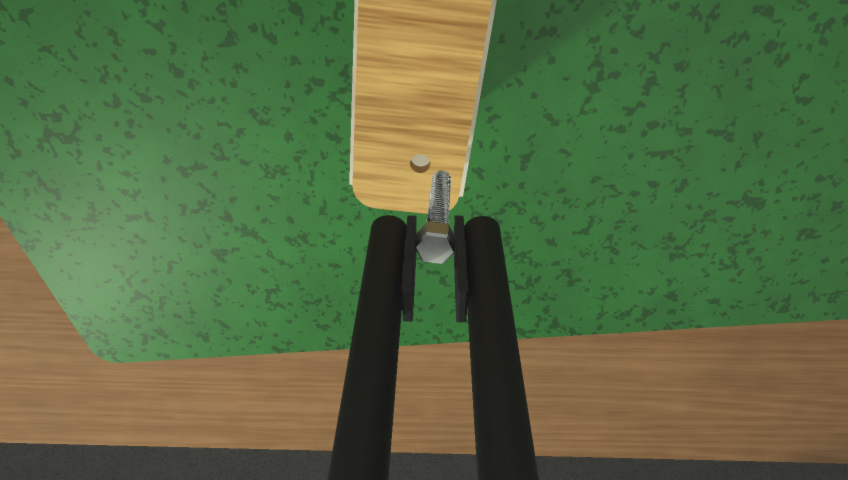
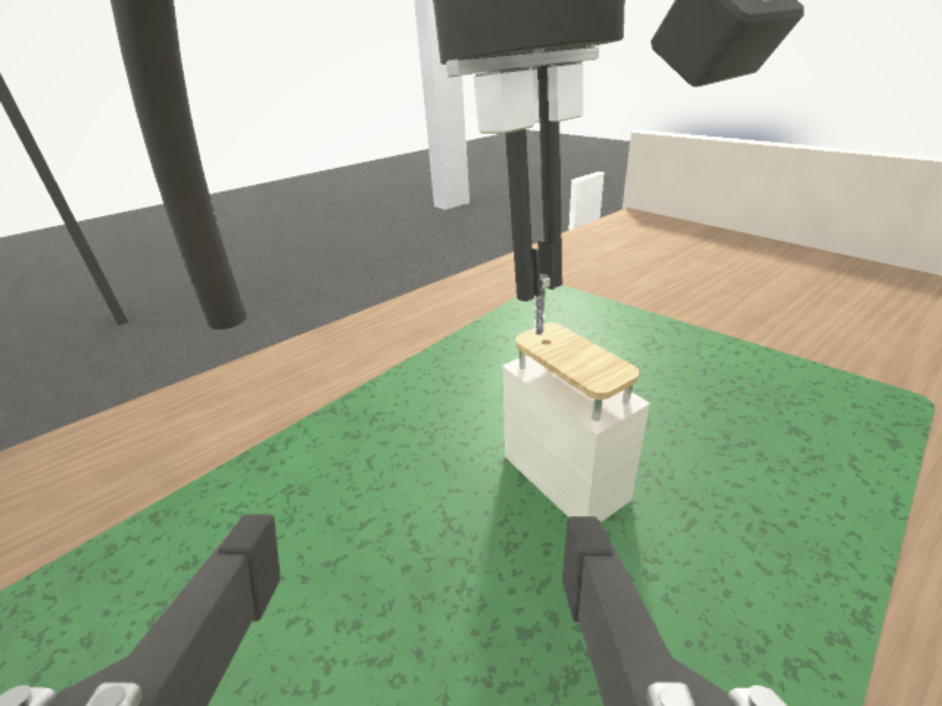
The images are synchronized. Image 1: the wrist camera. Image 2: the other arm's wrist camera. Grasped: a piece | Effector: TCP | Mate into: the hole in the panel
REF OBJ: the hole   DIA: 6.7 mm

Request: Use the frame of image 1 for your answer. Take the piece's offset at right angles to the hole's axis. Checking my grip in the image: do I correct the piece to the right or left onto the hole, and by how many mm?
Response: Left, 7 mm
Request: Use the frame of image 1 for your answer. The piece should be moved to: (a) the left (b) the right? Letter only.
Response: a
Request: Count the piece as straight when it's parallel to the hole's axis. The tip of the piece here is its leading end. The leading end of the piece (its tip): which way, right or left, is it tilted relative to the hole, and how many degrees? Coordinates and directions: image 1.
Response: Right, 3°
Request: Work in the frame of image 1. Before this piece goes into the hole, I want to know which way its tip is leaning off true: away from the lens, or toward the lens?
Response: Toward the lens
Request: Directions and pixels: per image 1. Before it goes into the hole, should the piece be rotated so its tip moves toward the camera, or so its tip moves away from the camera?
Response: It should be rotated so its tip moves away from the camera.
